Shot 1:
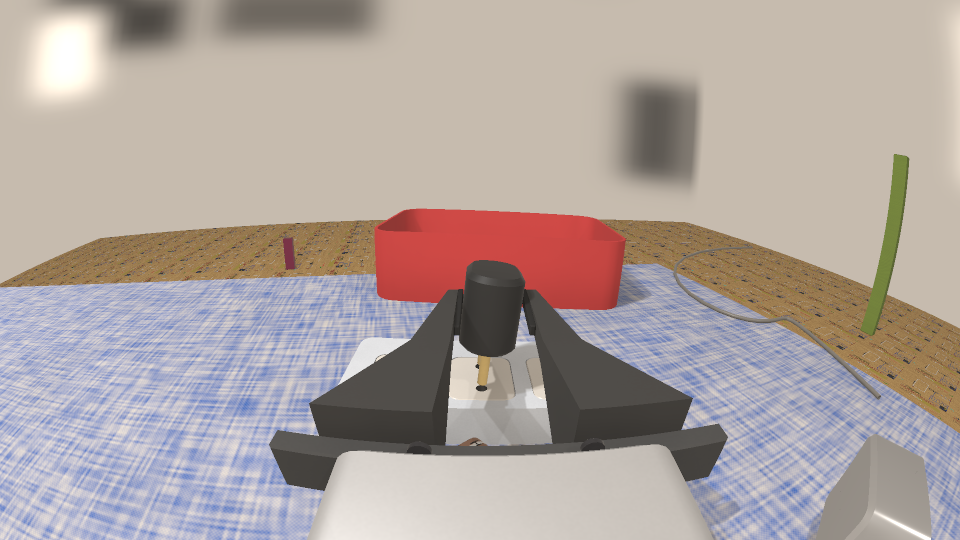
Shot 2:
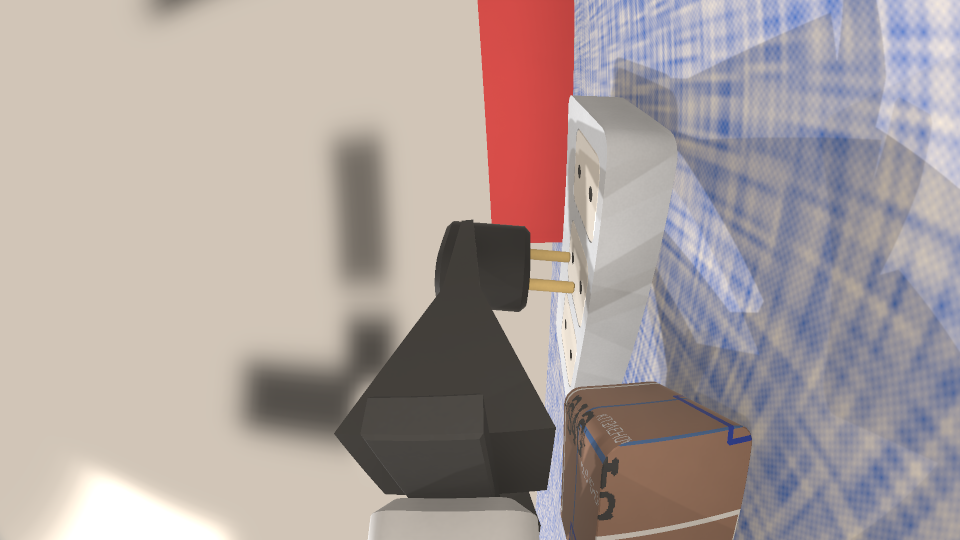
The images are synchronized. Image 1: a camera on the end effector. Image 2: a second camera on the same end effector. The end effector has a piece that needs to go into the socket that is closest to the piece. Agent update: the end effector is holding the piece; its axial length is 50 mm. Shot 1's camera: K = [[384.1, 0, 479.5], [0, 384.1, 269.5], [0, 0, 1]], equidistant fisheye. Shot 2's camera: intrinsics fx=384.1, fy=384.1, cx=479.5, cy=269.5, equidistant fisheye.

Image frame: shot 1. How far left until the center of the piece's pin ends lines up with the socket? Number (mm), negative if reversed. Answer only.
+0.3
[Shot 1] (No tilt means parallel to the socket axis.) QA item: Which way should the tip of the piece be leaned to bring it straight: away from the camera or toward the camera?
The tip should be leaned 3.8° away from the camera.
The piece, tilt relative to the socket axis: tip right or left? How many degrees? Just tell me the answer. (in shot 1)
4.8° left
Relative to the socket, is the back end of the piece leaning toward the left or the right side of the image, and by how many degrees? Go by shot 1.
Toward the right side, 4.8 degrees
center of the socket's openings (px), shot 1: (480, 376)
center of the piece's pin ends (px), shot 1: (481, 373)
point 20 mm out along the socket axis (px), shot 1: (482, 339)
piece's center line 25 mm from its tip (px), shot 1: (488, 324)
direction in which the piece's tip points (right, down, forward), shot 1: [-0.12, 0.97, 0.23]
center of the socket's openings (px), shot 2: (576, 272)
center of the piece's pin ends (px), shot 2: (571, 271)
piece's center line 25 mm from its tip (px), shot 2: (507, 266)
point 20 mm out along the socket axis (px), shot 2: (525, 273)
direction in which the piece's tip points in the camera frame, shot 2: [0.99, 0.08, -0.07]
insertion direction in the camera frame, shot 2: [1.00, -0.02, -0.07]
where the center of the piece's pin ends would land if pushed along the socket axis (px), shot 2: (576, 271)
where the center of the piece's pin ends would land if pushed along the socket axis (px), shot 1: (481, 376)
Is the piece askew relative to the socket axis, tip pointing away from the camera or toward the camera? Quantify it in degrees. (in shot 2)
0.1° away
